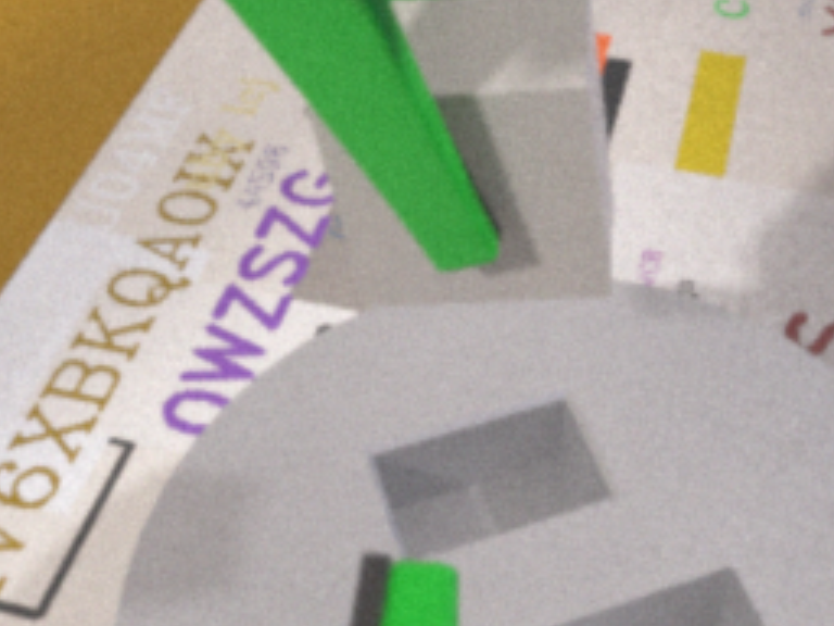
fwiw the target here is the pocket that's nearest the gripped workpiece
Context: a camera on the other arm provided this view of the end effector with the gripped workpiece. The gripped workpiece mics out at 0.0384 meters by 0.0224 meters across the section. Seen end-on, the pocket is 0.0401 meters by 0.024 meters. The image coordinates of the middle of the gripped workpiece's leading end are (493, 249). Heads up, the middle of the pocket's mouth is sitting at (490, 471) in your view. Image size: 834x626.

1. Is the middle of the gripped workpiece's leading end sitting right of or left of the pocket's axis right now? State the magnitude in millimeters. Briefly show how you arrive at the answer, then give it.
Lower end at (493, 249), pocket at (490, 471)
Gap along the axis ≈ 60.7 mm
Pushed straight in, it lands at (492, 469)
Its miss has a component of 1.3 px right
Scale that way ≈ 5.27 px/mm
Offset = 1.3 / 5.27 = 0.2 mm
Answer: right, 0.2 mm

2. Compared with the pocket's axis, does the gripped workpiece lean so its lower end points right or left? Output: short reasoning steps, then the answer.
Lower end at (493, 249)
30 mm back along its center line: (465, 108)
If it were straight, that would be at (493, 108)
The difference has a component of 28.9 px left
At about 6.87 px/mm, that's 28.9 / 6.87 = 4.2 mm
Its top leans asin(4.2 / 30) = 8° that way, so its lower end points right
Answer: right

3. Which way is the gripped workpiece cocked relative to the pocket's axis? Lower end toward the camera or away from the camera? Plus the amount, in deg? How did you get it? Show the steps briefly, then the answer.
If it were straight, the gripped workpiece would be seen about 43° from end-on
It's seen about 44° from end-on
Its top leans 44 - 43 = 1° away from the camera, so its lower end points toward the camera
Answer: toward, 1°

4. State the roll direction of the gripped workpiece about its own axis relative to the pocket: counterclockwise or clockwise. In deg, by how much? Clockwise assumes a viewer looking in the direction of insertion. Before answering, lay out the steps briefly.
Across its lower end, its midline runs from (376, 255) to (613, 244)
Matched to the pocket, that would run from (379, 290) to (603, 210)
So it's rolled about 24° clockwise
Answer: clockwise, 24°

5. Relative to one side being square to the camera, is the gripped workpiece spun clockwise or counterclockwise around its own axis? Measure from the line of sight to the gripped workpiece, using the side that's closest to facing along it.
clockwise

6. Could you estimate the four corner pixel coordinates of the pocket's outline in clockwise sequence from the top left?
(371, 451), (565, 394), (613, 491), (408, 556)

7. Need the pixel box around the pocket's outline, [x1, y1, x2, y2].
[371, 394, 613, 556]

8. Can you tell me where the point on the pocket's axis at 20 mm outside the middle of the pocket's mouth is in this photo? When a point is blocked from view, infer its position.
(491, 406)

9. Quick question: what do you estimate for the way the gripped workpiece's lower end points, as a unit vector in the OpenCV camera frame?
[0.13, 0.74, 0.66]

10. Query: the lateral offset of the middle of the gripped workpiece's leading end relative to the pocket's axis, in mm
0.4 mm
